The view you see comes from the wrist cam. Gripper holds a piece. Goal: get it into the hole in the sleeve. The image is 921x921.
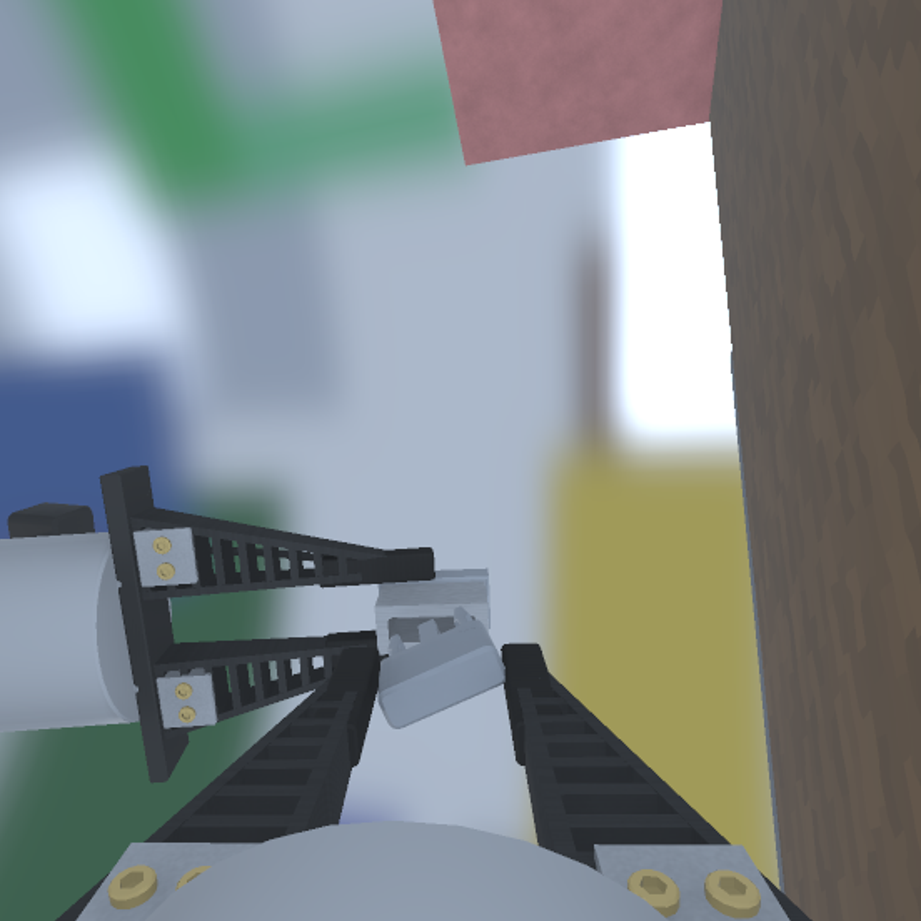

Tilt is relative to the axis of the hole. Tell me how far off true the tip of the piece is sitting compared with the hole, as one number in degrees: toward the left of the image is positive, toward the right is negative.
5.4°
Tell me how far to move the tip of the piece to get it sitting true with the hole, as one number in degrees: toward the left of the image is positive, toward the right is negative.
-5.4°
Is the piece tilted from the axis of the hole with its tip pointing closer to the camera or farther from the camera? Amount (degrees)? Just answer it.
Farther, 5.3 degrees
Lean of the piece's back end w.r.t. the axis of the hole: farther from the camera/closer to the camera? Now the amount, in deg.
Closer, 5.3 degrees
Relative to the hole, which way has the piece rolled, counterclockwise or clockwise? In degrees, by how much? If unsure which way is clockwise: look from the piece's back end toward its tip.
Counterclockwise, 20.9 degrees
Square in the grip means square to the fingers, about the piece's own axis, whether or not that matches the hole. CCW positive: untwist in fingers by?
-21.1°
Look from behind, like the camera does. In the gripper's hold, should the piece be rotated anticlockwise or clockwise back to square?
It should be rotated clockwise by 21.1 degrees.
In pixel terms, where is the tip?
(430, 631)
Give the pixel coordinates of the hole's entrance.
(432, 629)
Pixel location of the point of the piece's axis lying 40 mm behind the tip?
(442, 686)
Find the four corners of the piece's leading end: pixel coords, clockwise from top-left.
(390, 637), (461, 605), (470, 626), (399, 657)
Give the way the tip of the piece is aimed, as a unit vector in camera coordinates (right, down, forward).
[-0.02, -0.13, 0.99]
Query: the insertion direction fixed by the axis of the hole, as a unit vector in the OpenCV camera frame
[0.08, -0.22, 0.97]
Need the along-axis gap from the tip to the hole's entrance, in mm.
5.2 mm
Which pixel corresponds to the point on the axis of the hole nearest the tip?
(431, 636)
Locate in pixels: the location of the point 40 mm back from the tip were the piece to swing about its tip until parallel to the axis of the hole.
(423, 700)
